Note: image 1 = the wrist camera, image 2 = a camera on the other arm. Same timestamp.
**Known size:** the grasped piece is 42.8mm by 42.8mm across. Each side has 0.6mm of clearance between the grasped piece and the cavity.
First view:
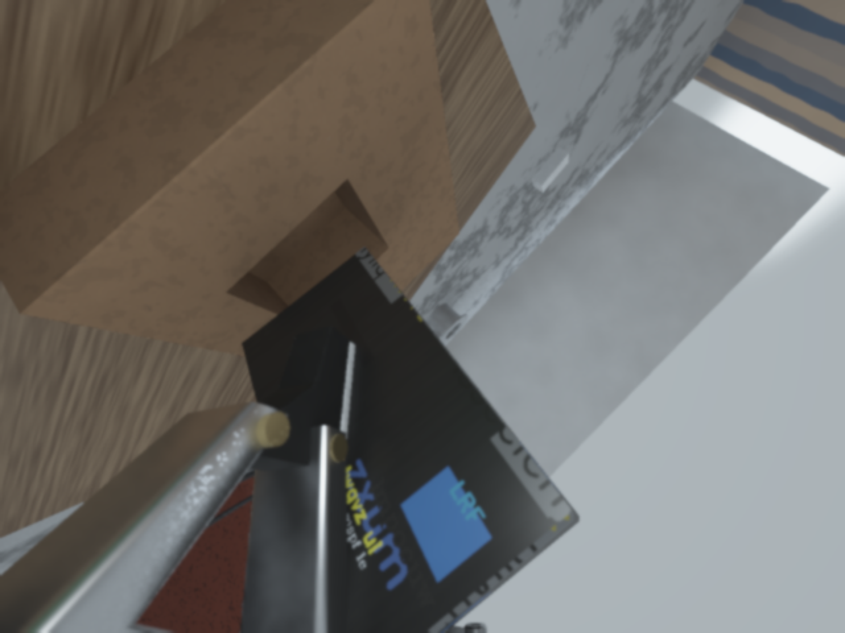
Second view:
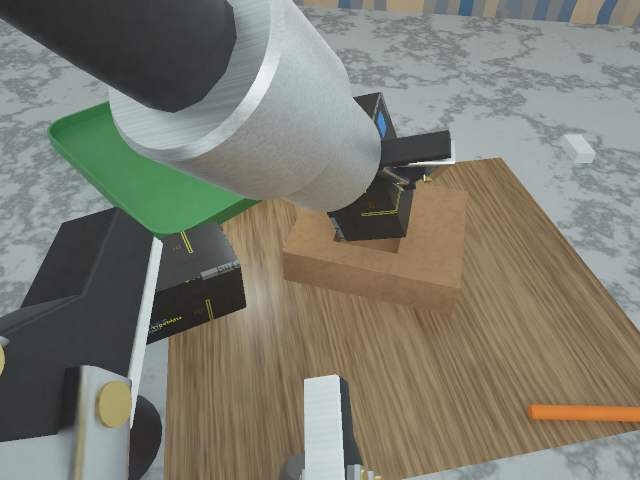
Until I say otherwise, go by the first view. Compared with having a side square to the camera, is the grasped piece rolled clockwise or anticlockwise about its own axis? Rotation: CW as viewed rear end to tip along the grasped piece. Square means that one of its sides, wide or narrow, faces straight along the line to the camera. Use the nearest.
anticlockwise
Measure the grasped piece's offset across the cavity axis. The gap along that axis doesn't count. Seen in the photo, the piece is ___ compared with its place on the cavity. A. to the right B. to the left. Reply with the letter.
B
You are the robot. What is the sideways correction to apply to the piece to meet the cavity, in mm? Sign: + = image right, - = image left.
+8.7 mm
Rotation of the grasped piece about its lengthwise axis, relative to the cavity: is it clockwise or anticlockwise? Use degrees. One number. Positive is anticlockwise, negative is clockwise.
0
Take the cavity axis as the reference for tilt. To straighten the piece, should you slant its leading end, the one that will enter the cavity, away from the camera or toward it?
toward
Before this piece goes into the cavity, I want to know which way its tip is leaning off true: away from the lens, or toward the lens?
Away from the lens
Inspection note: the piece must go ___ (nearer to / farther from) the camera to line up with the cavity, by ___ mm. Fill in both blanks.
Nearer to, 6.3 mm
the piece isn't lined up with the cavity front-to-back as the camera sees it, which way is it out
back, away from the camera
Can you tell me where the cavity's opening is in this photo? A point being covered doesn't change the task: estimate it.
(324, 265)
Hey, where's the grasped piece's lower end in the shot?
(346, 327)
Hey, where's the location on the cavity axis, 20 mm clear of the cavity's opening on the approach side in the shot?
(363, 305)
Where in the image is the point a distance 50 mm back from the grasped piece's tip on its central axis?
(421, 462)
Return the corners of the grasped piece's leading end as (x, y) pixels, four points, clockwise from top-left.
(245, 340), (362, 248), (420, 318), (333, 387)
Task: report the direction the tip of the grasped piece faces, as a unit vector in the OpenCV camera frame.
[-0.51, -0.61, 0.61]
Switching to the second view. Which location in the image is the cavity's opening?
(370, 225)
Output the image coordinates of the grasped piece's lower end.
(378, 215)
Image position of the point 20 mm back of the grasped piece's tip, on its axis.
(369, 194)
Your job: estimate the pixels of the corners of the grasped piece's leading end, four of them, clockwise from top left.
(355, 196), (413, 190), (405, 237), (343, 241)
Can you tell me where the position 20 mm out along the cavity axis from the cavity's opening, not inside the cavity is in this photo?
(373, 204)
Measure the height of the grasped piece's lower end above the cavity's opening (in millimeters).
18.7 mm
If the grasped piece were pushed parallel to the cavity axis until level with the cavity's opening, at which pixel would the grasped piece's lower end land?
(376, 236)
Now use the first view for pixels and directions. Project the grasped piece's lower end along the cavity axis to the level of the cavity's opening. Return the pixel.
(311, 290)
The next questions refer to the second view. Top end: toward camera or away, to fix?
away
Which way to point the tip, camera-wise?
Toward the camera.
